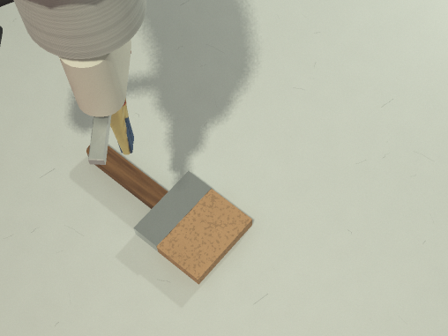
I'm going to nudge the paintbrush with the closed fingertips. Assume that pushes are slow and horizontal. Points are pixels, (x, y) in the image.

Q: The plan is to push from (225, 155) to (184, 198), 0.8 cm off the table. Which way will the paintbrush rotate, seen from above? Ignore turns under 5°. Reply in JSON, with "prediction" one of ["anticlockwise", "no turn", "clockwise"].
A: {"prediction": "no turn"}
